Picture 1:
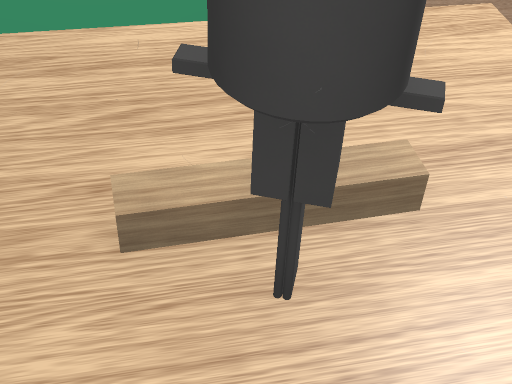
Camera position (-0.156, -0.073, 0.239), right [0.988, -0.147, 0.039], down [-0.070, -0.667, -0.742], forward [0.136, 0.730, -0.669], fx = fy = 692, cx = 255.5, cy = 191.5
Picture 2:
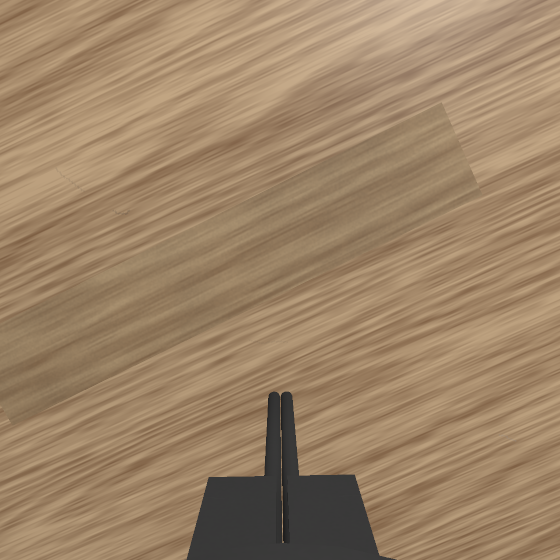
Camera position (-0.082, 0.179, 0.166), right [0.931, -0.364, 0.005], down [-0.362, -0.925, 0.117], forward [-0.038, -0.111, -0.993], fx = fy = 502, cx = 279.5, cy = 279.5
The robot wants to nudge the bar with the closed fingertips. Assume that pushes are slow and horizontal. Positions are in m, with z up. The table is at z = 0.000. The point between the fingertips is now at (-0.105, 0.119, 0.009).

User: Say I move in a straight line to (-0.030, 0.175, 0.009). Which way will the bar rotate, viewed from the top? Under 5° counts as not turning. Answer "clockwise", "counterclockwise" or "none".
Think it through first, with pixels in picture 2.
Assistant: The push goes from (280, 421) to (441, 173).
In picture 2, it goes mostly up.
The center of mass is at (223, 265).
The push's line passes right of the center of mass.
Pushing up, right of the center of mass, turns it counterclockwise.
Answer: counterclockwise

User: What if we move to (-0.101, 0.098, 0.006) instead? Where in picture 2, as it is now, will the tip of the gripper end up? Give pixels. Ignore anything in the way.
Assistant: (314, 469)
